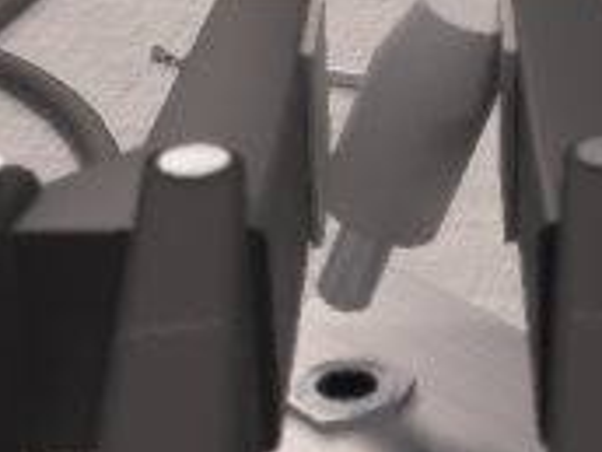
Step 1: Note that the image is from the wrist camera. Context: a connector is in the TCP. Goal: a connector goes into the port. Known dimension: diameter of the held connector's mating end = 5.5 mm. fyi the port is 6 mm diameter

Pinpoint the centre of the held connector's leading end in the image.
[340, 299]

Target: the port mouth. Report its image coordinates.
[346, 385]

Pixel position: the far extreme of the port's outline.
[345, 369]

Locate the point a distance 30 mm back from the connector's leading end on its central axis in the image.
[452, 35]

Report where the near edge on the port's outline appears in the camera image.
[347, 402]

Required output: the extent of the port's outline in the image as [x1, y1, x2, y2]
[314, 369, 378, 402]

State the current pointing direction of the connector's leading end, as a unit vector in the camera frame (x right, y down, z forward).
[-0.36, 0.81, 0.46]

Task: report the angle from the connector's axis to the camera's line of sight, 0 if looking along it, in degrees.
56°

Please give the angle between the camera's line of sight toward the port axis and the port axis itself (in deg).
59°

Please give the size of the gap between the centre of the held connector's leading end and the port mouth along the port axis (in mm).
5 mm

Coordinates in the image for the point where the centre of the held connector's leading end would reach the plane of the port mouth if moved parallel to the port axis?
[342, 349]

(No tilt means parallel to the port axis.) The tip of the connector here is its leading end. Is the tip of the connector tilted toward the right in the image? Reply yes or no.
no

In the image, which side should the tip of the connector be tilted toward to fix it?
Right

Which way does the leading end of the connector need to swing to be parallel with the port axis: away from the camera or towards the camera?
Towards

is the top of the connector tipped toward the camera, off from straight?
yes

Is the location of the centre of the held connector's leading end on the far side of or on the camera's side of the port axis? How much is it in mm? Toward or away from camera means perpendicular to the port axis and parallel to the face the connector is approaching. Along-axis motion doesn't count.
Far side, 7 mm

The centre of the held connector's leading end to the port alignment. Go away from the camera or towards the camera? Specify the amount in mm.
Towards, 7 mm
